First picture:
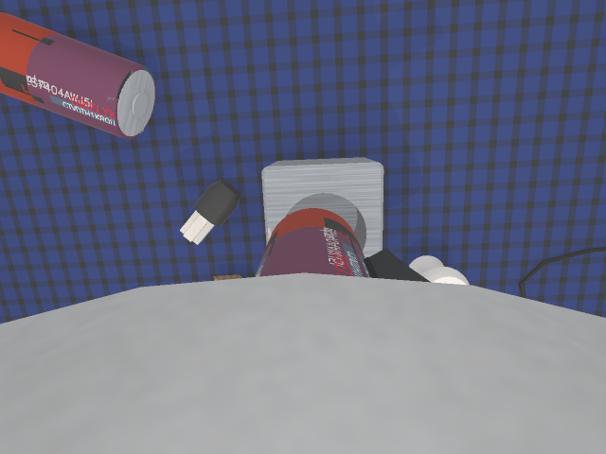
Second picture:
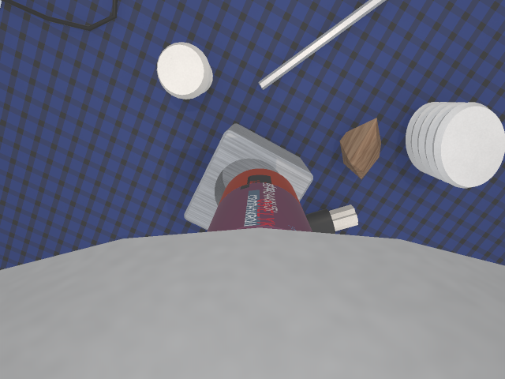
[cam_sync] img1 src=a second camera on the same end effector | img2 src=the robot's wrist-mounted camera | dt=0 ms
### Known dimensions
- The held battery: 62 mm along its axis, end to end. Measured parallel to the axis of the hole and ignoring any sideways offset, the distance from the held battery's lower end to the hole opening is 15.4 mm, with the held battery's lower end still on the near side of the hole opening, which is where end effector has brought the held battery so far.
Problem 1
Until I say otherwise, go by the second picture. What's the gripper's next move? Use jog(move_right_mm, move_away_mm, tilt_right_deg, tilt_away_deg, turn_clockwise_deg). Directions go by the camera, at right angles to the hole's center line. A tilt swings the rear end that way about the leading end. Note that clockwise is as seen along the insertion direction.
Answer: jog(-4.7, -0.2, 0, 2, 0)
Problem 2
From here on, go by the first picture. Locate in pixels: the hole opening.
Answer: [323, 235]
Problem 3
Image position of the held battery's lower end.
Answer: [313, 251]
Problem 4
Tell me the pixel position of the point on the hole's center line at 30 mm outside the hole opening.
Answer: [325, 260]
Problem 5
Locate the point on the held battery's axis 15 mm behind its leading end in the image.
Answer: [313, 267]
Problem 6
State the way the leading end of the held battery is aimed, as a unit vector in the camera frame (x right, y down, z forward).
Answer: [0.02, -0.27, 0.96]
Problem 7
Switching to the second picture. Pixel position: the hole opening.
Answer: [249, 193]
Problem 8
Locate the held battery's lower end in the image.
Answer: [259, 205]
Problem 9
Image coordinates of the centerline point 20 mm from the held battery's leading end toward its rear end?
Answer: [259, 223]
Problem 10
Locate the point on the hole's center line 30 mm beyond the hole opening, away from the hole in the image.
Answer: [247, 217]
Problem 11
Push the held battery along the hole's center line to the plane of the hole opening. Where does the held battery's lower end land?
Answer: [259, 194]
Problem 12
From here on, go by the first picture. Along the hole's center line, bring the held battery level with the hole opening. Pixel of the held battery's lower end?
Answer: [313, 239]
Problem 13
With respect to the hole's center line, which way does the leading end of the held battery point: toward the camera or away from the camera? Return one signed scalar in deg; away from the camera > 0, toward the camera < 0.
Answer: -2
